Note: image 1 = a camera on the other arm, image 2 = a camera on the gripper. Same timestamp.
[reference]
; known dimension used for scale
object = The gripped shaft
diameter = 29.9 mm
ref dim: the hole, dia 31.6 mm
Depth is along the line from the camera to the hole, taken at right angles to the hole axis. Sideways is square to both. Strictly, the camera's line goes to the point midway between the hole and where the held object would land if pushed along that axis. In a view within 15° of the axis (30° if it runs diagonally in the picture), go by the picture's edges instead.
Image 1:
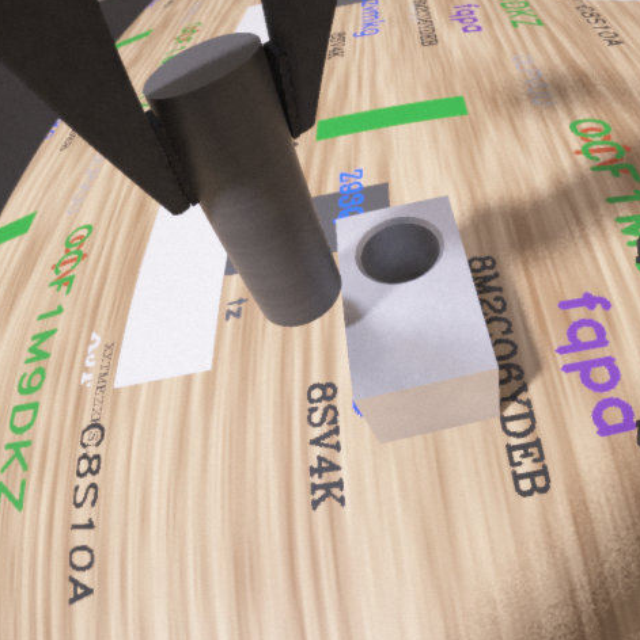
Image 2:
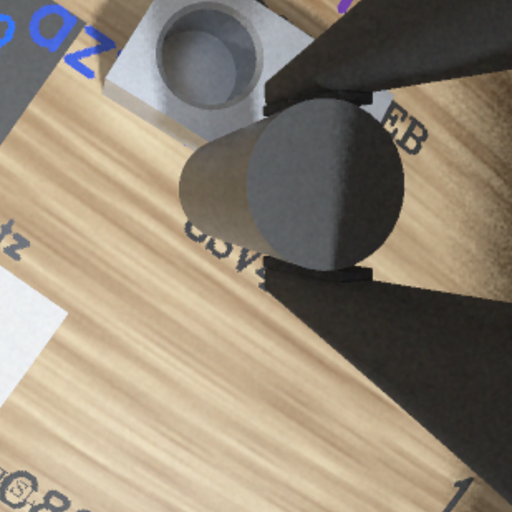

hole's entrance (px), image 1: x=399, y=248
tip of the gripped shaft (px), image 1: x=299, y=290
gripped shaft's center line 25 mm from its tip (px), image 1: x=275, y=240
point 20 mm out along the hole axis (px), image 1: x=390, y=212
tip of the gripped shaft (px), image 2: x=228, y=189
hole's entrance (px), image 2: x=210, y=55
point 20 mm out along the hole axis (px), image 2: x=222, y=42
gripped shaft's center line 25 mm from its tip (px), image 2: x=248, y=188
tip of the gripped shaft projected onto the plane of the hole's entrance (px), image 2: x=217, y=188
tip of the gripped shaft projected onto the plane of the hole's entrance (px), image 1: x=314, y=318
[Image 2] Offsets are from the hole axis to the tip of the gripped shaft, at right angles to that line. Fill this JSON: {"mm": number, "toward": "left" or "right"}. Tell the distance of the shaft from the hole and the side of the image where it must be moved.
{"mm": 1.9, "toward": "left"}
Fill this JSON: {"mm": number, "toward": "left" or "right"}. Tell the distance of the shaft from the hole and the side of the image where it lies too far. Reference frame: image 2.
{"mm": 1.9, "toward": "right"}
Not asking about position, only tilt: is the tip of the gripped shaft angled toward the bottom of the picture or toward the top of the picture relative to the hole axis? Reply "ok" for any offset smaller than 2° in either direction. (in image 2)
ok
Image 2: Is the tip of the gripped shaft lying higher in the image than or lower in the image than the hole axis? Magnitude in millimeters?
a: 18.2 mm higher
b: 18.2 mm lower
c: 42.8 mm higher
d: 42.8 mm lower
d
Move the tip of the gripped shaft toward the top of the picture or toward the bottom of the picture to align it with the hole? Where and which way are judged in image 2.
up
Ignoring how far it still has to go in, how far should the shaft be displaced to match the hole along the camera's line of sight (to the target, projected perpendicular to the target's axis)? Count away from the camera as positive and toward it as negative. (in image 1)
+17.1 mm
